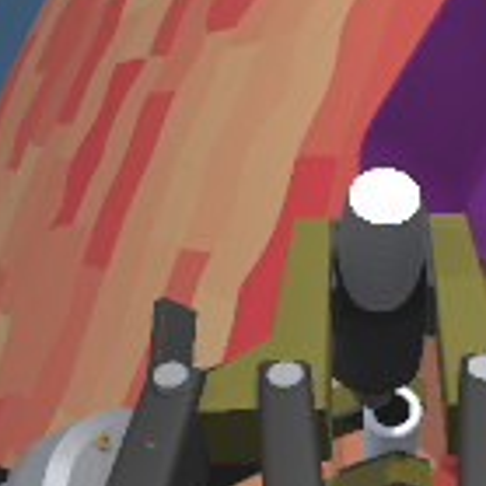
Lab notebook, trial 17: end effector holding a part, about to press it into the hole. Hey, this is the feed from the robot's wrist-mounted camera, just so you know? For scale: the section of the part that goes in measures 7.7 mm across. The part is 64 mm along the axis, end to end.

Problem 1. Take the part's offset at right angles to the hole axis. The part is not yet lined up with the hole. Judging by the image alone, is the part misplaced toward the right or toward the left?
Toward the left
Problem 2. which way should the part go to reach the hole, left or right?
right
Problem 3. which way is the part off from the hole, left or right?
left
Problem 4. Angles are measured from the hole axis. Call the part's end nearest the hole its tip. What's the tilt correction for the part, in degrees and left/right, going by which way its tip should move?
2° right
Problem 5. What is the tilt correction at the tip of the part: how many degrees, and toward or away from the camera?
3° away from the camera
